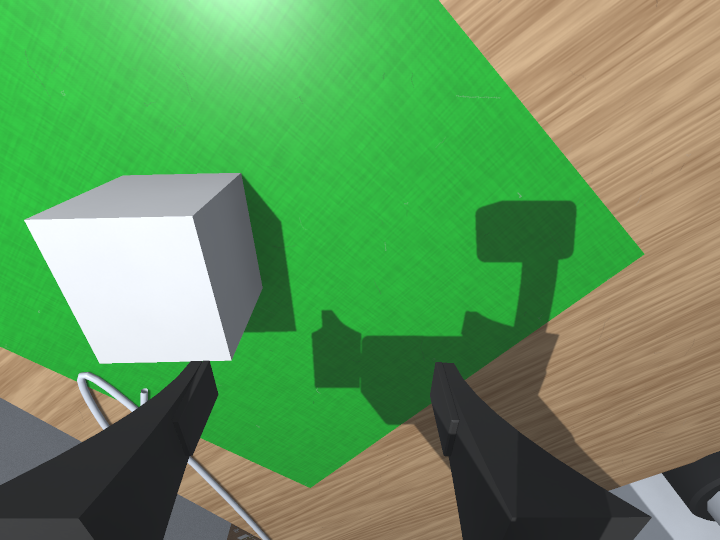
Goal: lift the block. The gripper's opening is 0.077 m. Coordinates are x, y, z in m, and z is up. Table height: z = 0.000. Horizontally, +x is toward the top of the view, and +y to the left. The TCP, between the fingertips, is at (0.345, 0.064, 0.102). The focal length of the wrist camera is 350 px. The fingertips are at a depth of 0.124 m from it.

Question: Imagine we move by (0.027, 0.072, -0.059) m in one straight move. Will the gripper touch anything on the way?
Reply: Yes.

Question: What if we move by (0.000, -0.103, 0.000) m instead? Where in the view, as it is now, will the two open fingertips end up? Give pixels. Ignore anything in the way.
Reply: (507, 375) and (719, 376)

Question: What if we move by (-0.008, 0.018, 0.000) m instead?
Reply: (170, 392) and (382, 393)
